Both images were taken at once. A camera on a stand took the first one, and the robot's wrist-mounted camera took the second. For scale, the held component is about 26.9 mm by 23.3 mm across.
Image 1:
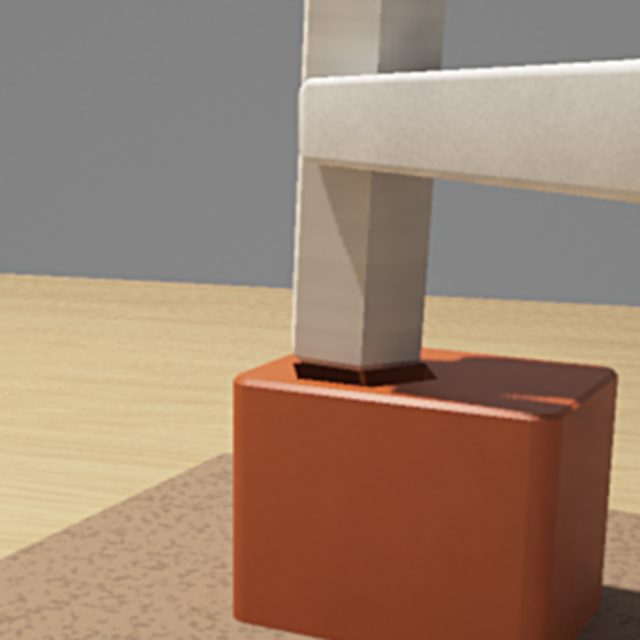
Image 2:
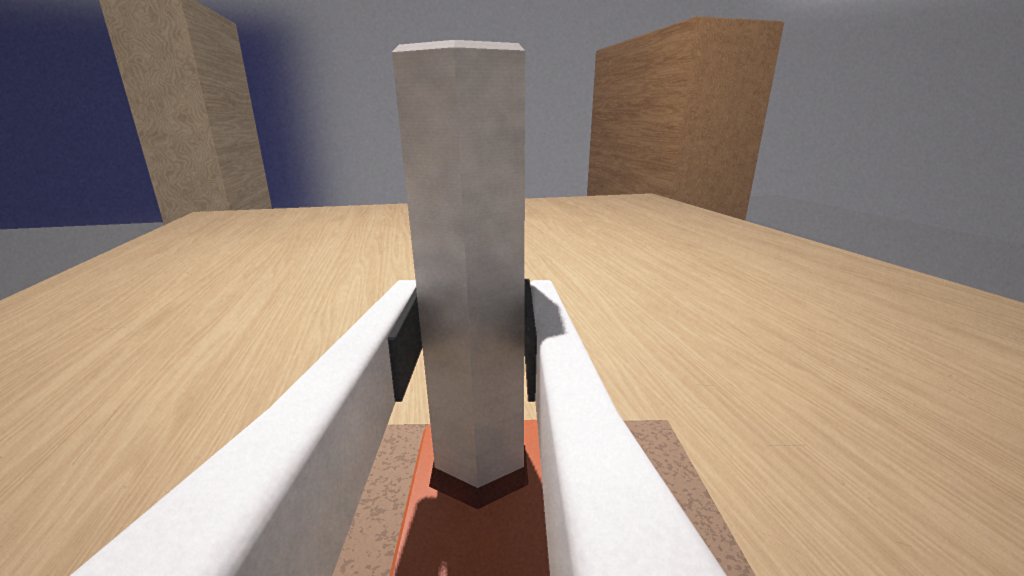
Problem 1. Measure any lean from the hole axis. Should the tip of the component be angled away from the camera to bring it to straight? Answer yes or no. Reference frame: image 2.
no
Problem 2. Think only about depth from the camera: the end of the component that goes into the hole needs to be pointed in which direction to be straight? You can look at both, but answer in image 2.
Toward the camera
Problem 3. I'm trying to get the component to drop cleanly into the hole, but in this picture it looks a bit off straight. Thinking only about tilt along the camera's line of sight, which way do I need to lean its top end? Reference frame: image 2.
Away from the camera
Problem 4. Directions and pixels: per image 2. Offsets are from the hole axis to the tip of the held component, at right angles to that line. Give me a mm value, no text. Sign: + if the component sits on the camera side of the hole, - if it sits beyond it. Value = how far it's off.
-2
